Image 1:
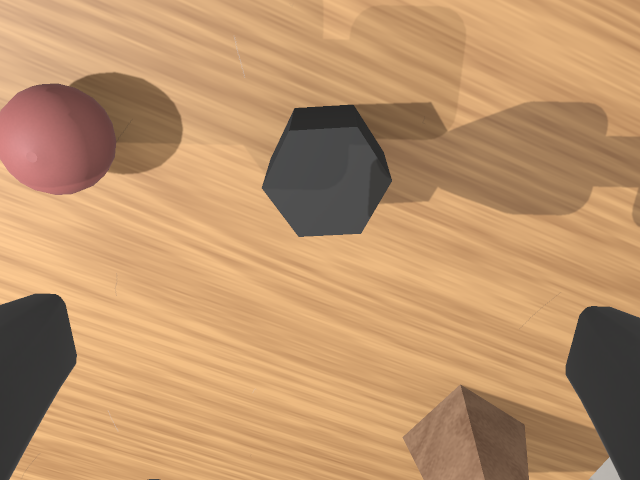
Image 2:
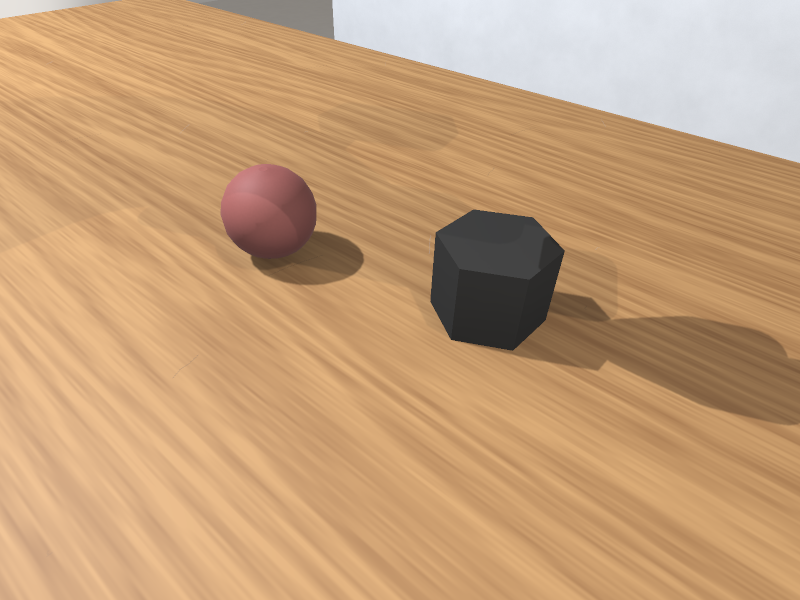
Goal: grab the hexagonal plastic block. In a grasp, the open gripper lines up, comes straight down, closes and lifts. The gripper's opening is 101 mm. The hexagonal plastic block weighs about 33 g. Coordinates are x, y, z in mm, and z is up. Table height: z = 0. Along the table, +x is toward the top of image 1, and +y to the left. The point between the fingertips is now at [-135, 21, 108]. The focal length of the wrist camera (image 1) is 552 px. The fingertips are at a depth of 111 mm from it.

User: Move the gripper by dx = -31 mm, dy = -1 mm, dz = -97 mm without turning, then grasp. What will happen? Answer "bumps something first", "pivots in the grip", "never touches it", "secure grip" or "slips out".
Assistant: never touches it

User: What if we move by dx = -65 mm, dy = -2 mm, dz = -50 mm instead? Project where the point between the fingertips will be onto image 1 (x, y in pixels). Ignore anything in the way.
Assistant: [327, 404]

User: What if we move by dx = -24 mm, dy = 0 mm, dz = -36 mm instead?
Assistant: [322, 328]

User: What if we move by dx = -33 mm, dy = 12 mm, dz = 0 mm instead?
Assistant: [267, 451]

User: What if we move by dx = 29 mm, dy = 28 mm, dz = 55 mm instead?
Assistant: [6, 437]

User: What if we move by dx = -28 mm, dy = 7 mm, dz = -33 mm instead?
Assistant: [298, 346]

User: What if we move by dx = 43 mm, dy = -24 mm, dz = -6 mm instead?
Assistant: [456, 119]

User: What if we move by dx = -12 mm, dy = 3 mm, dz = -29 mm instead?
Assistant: [311, 305]

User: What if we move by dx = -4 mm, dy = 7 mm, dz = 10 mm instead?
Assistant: [281, 383]
